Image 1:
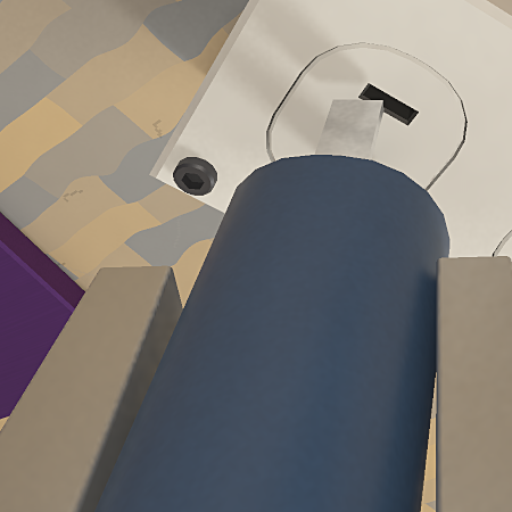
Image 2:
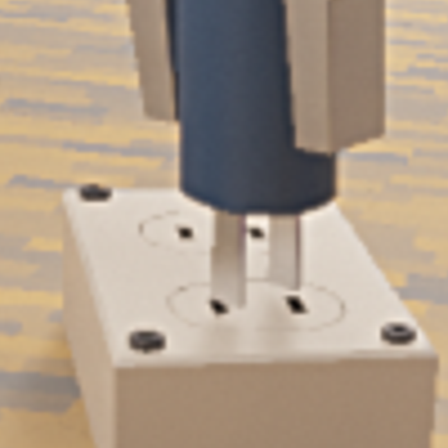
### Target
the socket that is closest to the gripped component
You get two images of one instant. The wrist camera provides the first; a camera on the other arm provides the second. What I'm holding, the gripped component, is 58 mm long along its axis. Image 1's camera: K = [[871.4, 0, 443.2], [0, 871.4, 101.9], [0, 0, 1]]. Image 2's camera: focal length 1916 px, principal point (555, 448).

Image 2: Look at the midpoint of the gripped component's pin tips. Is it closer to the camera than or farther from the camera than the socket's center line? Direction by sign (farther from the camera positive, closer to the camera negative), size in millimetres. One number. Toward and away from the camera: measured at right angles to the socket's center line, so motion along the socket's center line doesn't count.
0.0

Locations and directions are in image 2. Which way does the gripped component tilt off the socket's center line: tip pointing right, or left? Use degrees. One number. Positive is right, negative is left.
+1.1

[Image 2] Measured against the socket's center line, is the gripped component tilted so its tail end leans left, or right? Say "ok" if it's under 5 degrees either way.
ok

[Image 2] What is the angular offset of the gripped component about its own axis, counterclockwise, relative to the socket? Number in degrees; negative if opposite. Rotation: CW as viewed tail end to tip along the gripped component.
+34.5

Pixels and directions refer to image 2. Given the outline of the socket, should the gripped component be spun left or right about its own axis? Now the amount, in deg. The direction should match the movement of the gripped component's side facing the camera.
34.5 degrees left
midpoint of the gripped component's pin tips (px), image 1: (363, 143)
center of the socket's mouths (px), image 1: (364, 136)
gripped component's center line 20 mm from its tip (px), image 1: (334, 251)
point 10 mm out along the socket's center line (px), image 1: (350, 185)
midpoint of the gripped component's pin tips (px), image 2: (256, 295)
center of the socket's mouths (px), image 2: (257, 305)
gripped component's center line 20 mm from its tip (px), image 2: (258, 177)
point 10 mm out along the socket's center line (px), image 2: (259, 247)
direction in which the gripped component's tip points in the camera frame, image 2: [-0.08, 0.91, 0.42]
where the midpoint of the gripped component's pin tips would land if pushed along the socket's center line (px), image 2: (256, 305)
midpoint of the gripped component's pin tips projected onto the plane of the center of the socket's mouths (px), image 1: (365, 136)
